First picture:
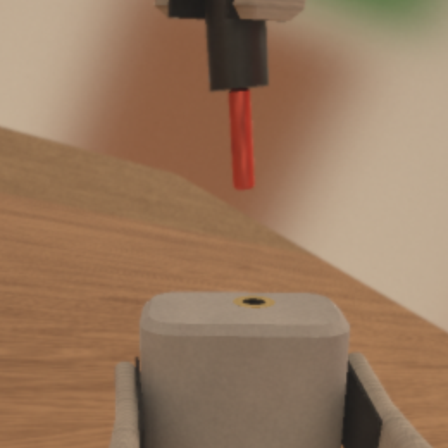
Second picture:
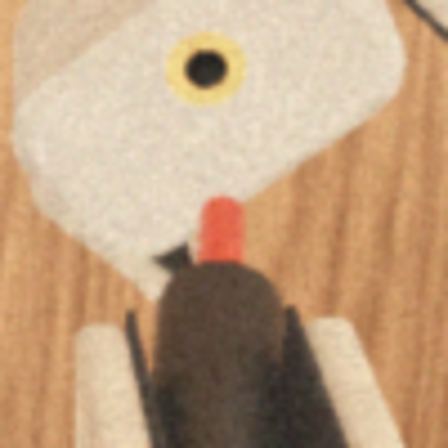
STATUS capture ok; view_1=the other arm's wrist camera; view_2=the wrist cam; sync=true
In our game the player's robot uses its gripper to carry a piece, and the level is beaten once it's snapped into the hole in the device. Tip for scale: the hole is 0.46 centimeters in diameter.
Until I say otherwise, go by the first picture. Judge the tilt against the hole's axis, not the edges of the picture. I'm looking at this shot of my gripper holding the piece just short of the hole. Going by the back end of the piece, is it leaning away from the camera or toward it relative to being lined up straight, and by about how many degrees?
Away from the camera, 3°
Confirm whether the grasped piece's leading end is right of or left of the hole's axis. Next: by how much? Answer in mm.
left, 2.5 mm
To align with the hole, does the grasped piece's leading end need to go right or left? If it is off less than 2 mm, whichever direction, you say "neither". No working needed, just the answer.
right
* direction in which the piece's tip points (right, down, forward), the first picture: [0.10, 0.97, 0.24]
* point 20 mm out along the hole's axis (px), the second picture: (223, 157)
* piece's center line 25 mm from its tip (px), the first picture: (237, 47)
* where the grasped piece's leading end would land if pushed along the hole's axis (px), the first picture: (240, 306)
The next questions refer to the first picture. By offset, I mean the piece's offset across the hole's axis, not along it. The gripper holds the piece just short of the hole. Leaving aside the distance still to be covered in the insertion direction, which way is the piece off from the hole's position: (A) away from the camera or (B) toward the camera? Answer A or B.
B
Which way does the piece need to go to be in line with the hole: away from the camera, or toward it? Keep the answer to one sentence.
It needs to go away from the camera.
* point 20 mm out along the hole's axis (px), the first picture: (257, 201)
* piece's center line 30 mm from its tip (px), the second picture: (218, 393)
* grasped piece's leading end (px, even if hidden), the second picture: (222, 211)
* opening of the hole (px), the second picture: (205, 68)
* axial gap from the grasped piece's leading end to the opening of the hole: 22.8 mm
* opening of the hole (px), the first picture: (254, 301)
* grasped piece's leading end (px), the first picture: (244, 189)
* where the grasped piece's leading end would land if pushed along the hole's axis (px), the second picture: (202, 106)
